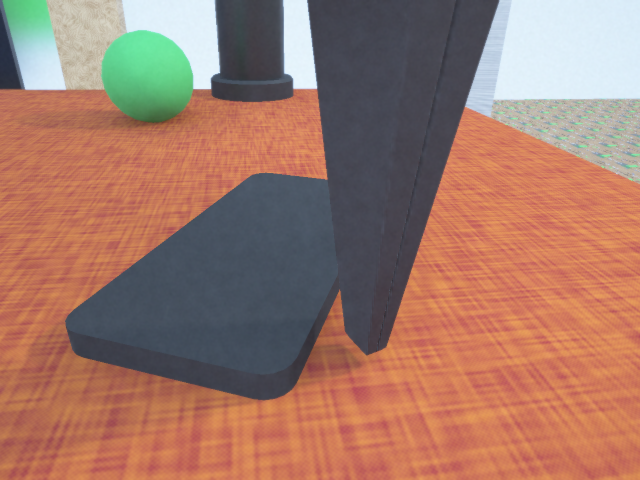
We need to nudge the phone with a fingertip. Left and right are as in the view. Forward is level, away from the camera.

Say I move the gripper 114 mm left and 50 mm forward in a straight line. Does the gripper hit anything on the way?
Yes.
